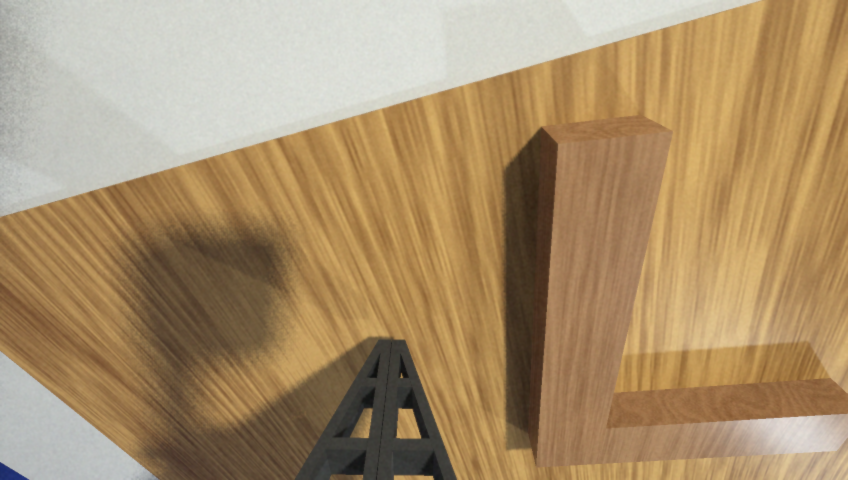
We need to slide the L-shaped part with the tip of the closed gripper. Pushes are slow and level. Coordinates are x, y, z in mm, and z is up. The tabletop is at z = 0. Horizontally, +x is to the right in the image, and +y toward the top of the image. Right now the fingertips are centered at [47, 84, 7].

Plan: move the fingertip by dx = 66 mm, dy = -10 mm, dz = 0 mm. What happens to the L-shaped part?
It slides along with almost no turn.
